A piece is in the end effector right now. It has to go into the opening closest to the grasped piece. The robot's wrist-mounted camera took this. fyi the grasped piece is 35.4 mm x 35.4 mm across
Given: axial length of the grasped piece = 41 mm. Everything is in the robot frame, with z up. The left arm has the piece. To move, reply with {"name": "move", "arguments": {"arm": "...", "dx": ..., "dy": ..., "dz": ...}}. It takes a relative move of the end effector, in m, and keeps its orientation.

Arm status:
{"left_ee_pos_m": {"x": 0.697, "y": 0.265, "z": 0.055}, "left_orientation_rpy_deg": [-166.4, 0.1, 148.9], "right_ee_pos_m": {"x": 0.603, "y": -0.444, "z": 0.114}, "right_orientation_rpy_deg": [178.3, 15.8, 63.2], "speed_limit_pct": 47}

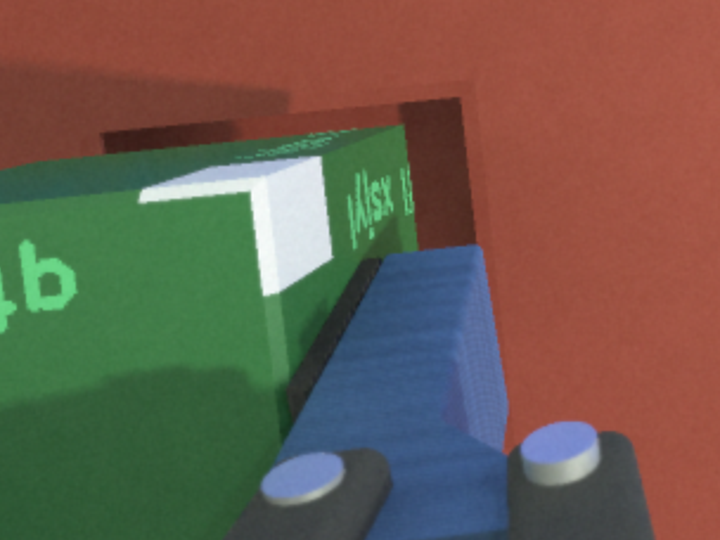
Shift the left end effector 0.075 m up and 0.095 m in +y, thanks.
{"name": "move", "arguments": {"arm": "left", "dx": 0.000, "dy": 0.095, "dz": 0.075}}
